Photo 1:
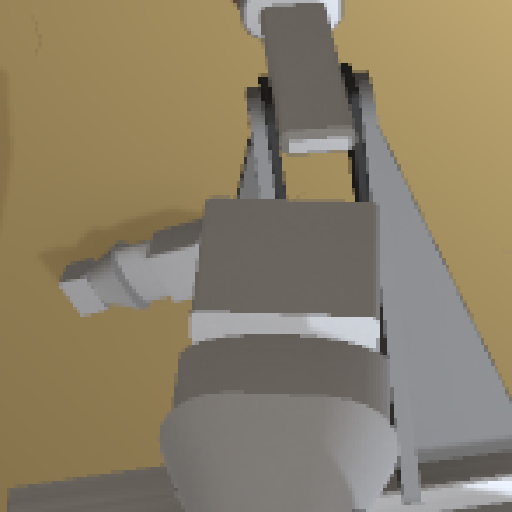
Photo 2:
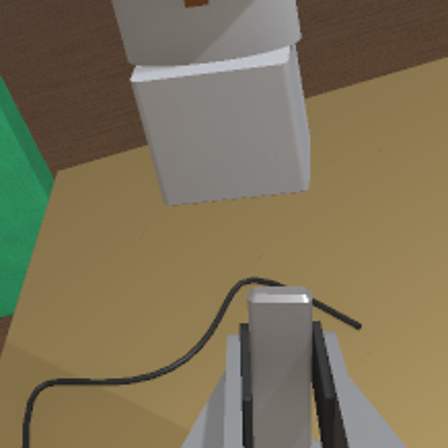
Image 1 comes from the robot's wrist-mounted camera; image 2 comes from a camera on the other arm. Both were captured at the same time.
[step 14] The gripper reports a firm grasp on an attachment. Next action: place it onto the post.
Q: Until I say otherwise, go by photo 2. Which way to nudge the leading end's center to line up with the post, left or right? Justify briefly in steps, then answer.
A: Leading end at [239, 171], post at [280, 290]
Gap along the axis ≈ 22.6 mm
Pushed straight on, it lands at [244, 288]
Its miss has a component of 36.0 px left
Scale that way ≈ 5.97 px/mm
Offset = 36.0 / 5.97 = 6.0 mm
So: right

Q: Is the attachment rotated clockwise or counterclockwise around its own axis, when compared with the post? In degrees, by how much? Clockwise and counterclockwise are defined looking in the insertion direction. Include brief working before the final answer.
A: Across its leading end, its midline runs from [170, 179] to [310, 164]
Matched to the post, that would run from [170, 180] to [310, 163]
So it's rolled about 2° clockwise
So: 2 degrees clockwise

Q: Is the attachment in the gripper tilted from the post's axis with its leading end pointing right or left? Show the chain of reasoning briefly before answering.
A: Leading end at [239, 171]
20 mm back along its center line: [215, 56]
If it were straight, that would be at [235, 51]
The difference has a component of 20.2 px left
At about 6.97 px/mm, that's 20.2 / 6.97 = 2.9 mm
Its tail end leans asin(2.9 / 20) = 8° that way, so its leading end points right
So: right

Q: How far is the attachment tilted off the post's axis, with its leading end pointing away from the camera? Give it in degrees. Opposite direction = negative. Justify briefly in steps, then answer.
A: Leading end at [239, 171]
20 mm back along its center line: [215, 56]
If it were straight, that would be at [235, 51]
The difference has a component of 2.7 px toward the camera
At about 2.58 px/mm, that's 2.7 / 2.58 = 1.0 mm
Its tail end leans asin(1.0 / 20) = 3° that way, so its leading end points away from the camera
So: 3
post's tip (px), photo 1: [319, 145]
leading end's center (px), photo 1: [291, 244]
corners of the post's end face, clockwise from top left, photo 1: [288, 141], [349, 136], [349, 149], [288, 153]
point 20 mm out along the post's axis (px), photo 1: [336, 230]
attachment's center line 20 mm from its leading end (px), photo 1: [284, 354]
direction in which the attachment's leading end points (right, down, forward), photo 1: [0.07, -0.68, 0.73]
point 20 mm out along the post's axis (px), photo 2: [278, 187]
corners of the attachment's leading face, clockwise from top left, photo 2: [177, 153], [310, 138], [309, 192], [163, 207]
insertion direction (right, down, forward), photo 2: [0.02, 0.87, 0.49]
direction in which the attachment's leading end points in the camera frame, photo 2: [0.17, 0.83, 0.53]
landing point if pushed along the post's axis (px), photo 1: [276, 146]

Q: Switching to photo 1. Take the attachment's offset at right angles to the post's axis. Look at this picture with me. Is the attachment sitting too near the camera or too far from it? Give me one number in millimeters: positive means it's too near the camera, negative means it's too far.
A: +1.1 mm

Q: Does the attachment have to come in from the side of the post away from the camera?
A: No
